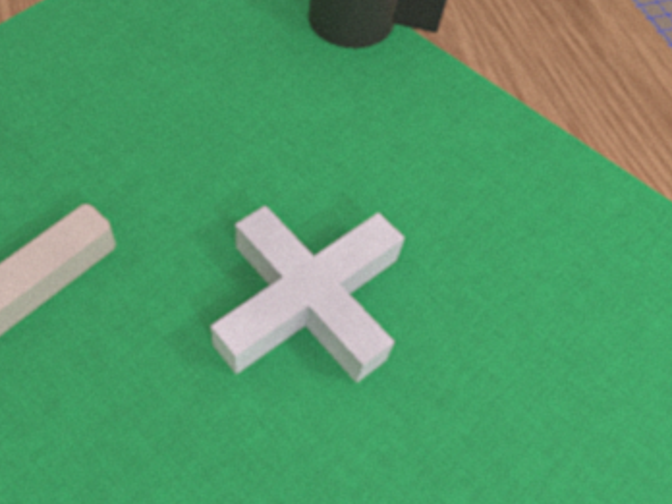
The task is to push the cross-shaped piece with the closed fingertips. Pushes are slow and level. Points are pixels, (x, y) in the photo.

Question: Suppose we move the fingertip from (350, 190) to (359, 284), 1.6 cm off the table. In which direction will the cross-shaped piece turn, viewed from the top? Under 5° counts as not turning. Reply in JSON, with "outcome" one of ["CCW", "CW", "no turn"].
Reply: {"outcome": "CW"}
